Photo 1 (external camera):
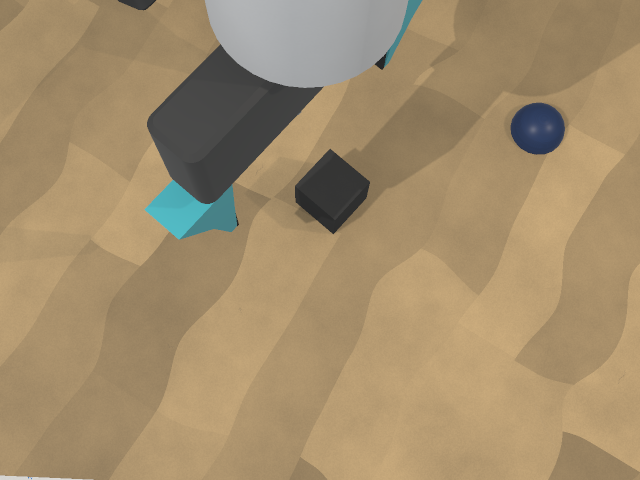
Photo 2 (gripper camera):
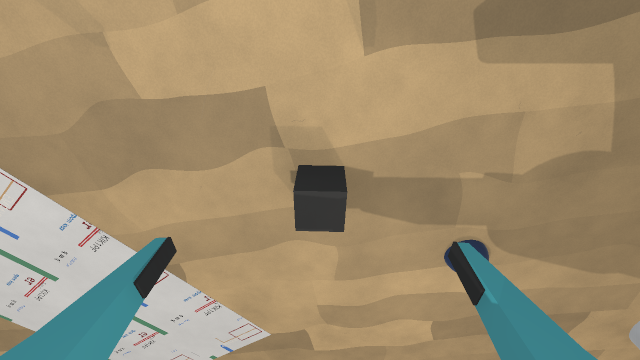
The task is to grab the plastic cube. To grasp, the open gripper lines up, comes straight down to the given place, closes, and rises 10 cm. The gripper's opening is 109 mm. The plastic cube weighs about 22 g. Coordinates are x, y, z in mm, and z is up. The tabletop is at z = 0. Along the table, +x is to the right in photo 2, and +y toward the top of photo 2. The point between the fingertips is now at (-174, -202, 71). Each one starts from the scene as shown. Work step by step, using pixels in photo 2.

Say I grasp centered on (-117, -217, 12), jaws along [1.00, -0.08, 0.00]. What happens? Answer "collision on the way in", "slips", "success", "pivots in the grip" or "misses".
Open fingertips: (320, 188) and (494, 201)
Their height above the table: 12 mm
Way in: a finger hits the plastic cube at (319, 209).
Answer: collision on the way in

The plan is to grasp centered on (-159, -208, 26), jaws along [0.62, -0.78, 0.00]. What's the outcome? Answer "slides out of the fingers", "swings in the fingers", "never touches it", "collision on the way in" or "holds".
Open fingertips: (273, 119) and (391, 249)
Their height above the table: 26 mm
Way in: clear.
The fingers overlap it by 3 mm from their tips.
They meet a corner or a slope.
That's too steep for friction to hold.
Answer: slides out of the fingers

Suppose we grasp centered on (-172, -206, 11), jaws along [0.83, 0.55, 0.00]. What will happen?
Open fingertips: (252, 215) and (404, 130)
Their height above the table: 11 mm
Way in: clear.
The fingers overlap it by 18 mm from their tips.
They meet a corner or a slope.
That's too steep for friction to hold.
Answer: It slips out as the fingers close.
